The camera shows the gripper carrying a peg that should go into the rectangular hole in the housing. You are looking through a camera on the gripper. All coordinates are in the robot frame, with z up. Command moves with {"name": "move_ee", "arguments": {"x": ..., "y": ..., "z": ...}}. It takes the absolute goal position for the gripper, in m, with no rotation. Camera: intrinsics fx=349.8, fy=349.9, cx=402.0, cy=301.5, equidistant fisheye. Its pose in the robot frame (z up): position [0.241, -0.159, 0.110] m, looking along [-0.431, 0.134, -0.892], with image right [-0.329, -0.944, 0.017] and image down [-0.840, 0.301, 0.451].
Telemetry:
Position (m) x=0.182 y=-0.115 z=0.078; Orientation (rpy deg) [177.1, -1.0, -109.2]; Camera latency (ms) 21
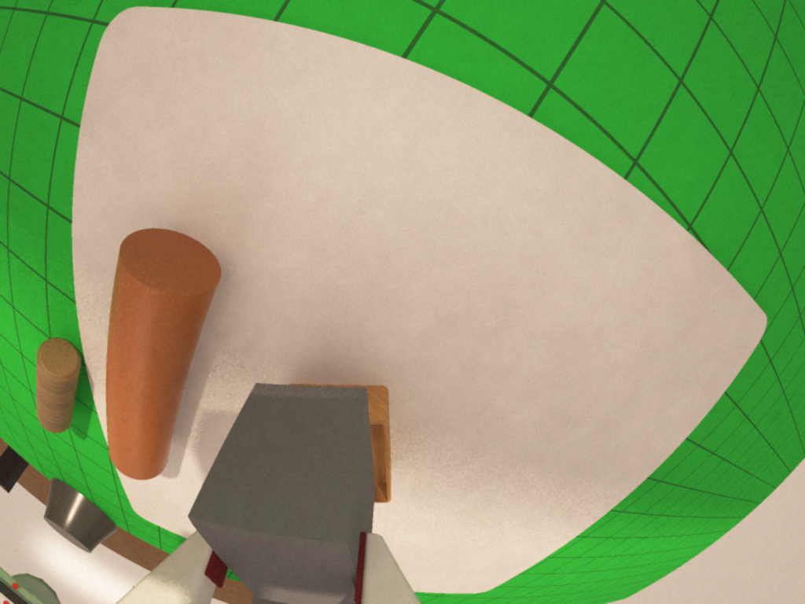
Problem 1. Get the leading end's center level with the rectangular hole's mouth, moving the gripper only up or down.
{"name": "move_ee", "arguments": {"x": 0.182, "y": -0.115, "z": 0.073}}

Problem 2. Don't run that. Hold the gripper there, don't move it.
{"name": "move_ee", "arguments": {"x": 0.182, "y": -0.115, "z": 0.078}}
